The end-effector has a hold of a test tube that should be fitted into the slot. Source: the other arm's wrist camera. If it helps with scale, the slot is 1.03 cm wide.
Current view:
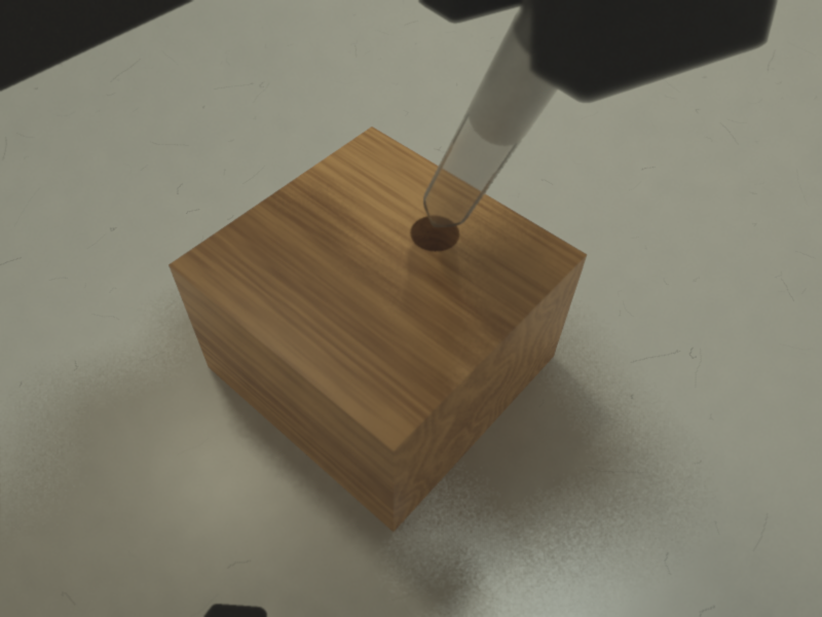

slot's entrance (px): (434, 233)
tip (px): (436, 222)
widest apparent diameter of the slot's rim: 50 px
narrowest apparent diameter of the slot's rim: 36 px
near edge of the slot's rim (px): (433, 251)
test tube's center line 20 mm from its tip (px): (464, 175)
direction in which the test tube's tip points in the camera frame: [-0.21, 0.29, 0.93]
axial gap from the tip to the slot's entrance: 3.5 mm
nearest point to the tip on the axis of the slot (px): (435, 221)
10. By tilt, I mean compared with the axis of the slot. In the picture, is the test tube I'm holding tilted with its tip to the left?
Yes
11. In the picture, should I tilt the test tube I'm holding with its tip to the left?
No
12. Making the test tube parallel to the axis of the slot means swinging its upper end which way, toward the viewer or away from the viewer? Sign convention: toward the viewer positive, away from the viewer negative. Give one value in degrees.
-19
